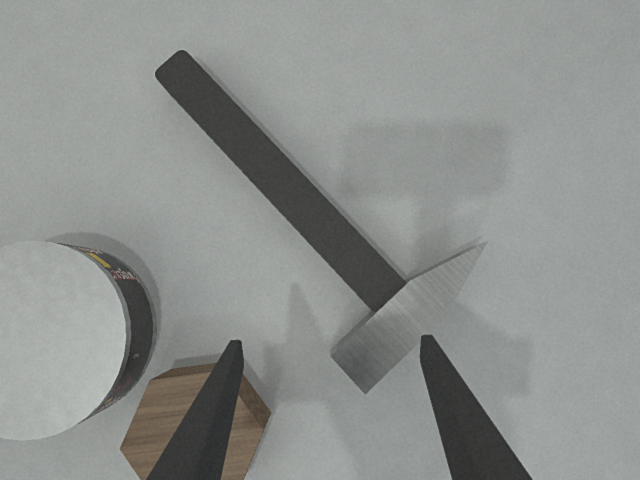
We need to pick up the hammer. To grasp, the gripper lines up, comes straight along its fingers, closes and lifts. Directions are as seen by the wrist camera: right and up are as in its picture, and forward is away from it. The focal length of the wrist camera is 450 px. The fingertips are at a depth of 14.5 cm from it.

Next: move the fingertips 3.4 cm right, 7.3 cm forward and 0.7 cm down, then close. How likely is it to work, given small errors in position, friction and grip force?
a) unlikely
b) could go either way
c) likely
a
